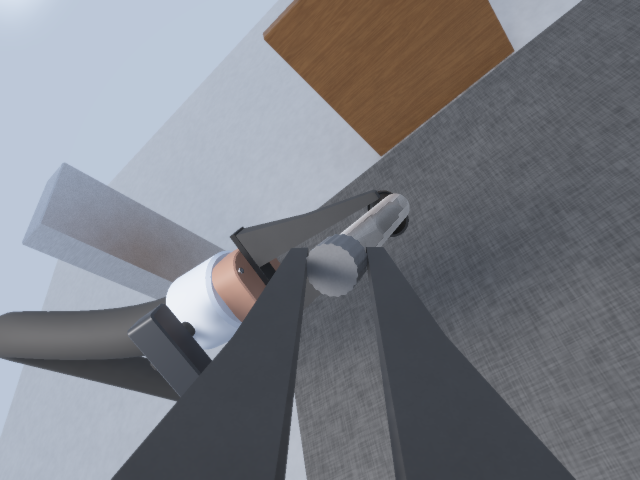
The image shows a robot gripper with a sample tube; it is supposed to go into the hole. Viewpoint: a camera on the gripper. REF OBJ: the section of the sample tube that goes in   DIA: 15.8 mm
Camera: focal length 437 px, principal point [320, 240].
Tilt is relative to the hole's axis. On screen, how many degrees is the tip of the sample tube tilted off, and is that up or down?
3°, up
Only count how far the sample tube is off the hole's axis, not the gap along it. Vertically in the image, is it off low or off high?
High
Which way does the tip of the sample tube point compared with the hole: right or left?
Right
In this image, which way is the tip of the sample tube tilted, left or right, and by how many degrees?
Right, 20 degrees
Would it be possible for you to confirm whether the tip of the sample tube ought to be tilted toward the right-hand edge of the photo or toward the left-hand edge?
It ought to be tilted toward the left-hand edge.
